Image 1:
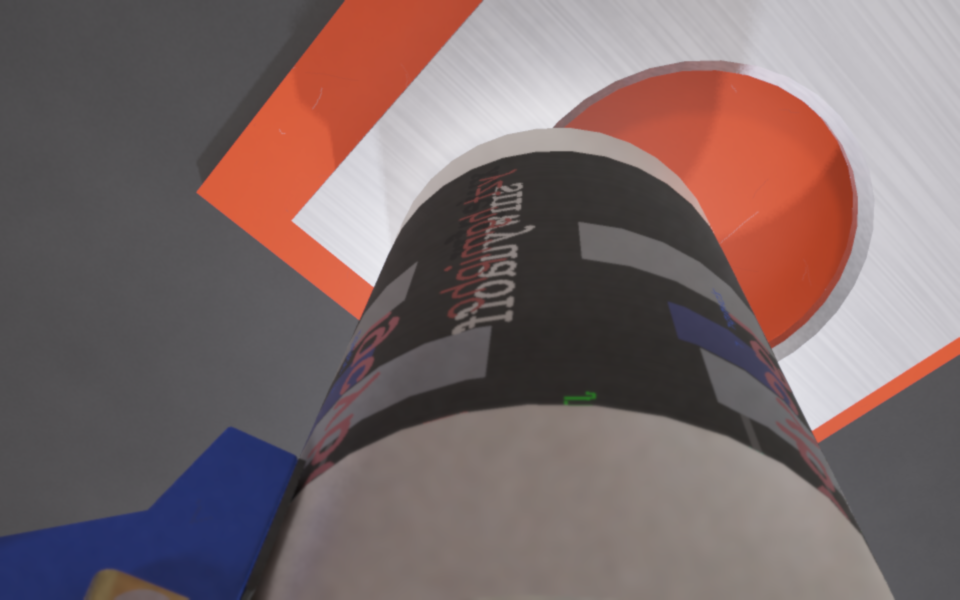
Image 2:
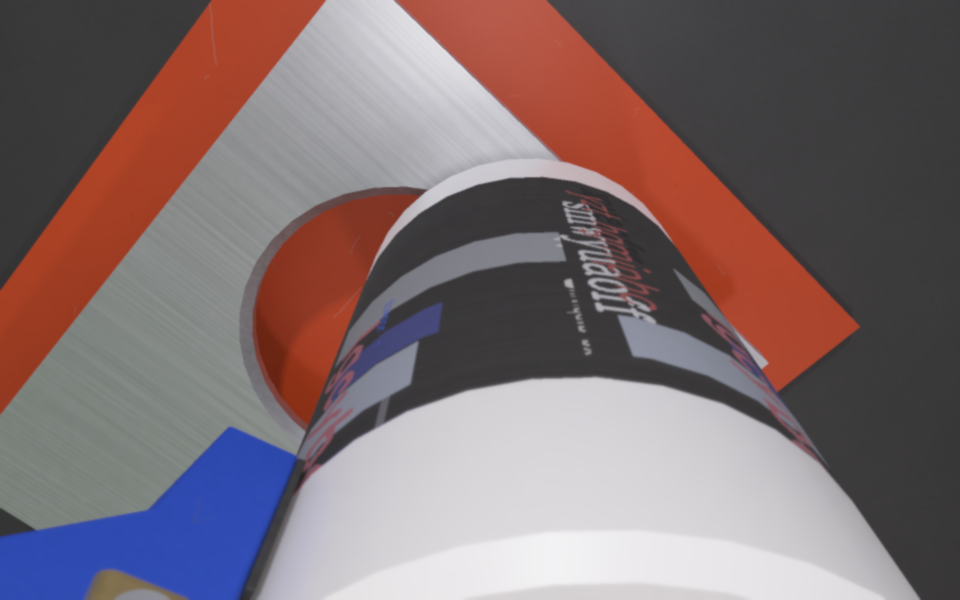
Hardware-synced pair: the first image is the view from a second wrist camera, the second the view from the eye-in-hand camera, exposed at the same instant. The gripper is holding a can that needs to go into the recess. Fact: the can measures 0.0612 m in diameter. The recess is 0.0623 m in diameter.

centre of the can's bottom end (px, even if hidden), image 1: (551, 282)
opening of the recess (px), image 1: (683, 245)
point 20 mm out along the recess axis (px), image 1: (704, 297)
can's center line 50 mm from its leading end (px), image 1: (554, 455)
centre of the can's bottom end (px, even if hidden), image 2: (524, 311)
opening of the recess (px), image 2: (404, 347)
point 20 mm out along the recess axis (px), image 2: (391, 399)
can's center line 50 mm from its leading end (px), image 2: (541, 466)
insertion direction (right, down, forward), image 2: [0.02, -0.40, 0.92]
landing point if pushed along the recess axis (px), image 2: (524, 310)
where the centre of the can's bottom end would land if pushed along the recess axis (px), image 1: (551, 281)
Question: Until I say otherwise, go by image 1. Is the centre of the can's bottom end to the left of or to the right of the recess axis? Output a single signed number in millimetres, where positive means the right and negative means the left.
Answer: -25.3
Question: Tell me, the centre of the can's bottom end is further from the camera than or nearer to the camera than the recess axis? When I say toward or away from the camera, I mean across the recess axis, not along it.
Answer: further
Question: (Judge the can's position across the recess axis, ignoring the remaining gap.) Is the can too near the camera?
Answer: No
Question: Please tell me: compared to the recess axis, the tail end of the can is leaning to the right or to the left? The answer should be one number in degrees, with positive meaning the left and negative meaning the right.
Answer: 0
